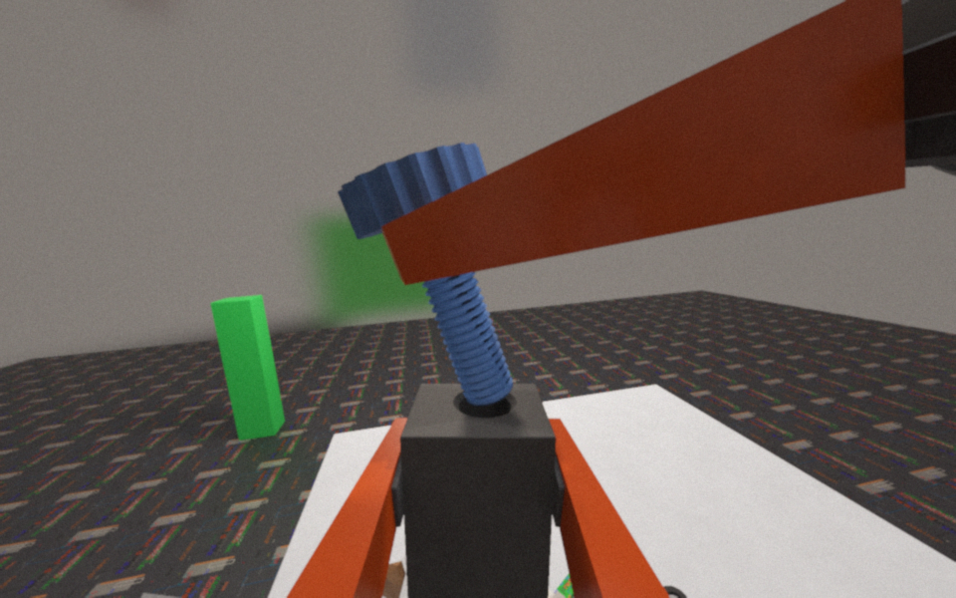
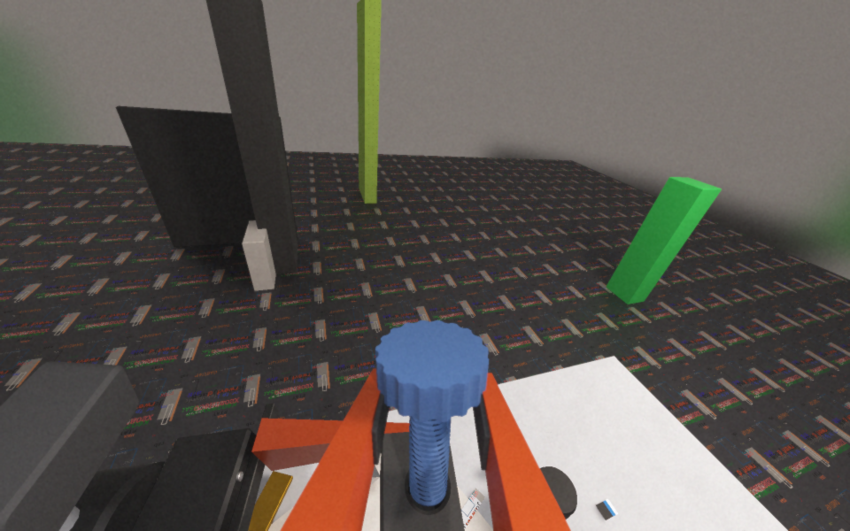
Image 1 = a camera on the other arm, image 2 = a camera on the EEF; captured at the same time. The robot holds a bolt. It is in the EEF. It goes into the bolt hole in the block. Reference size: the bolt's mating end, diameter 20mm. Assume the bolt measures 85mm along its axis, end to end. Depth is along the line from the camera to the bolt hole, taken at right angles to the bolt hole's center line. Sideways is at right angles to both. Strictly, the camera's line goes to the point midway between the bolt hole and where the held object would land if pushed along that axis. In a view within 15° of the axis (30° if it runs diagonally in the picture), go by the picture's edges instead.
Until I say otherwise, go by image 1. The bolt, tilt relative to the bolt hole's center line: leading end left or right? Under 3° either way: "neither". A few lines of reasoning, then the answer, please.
Leading end at (489, 391)
50 mm back along its center line: (446, 271)
If it were straight, that would be at (490, 263)
The difference has a component of 44.0 px left
At about 2.77 px/mm, that's 44.0 / 2.77 = 15.9 mm
Its back end leans asin(15.9 / 50) = 19° that way, so its leading end points right
=> Right
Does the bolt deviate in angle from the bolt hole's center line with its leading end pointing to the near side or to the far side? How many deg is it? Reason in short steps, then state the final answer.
If it were straight, the bolt would be seen about 64° from end-on
It's seen about 61° from end-on
Its back end leans 64 - 61 = 3° to the near side, so its leading end points to the far side
=> Far side, 3°
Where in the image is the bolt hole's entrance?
(484, 401)
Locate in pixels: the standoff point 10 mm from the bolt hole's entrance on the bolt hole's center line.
(484, 377)
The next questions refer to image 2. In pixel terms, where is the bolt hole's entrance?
(427, 485)
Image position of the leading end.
(428, 487)
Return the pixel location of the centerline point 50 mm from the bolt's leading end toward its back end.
(430, 413)
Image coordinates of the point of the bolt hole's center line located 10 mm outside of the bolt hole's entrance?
(430, 478)
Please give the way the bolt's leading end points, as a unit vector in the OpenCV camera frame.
[-0.01, 0.94, 0.34]
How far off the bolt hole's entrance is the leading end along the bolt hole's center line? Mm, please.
4.3 mm
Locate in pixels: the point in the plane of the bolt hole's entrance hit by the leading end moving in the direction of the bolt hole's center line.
(427, 489)
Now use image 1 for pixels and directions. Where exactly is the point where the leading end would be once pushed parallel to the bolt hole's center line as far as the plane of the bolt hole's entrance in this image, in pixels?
(489, 401)
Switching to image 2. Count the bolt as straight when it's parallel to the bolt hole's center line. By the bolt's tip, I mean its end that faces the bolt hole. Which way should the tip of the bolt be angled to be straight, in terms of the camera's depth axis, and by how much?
Away from the camera, 15°
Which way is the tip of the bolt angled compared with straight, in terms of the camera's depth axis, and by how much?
Toward the camera, 15°
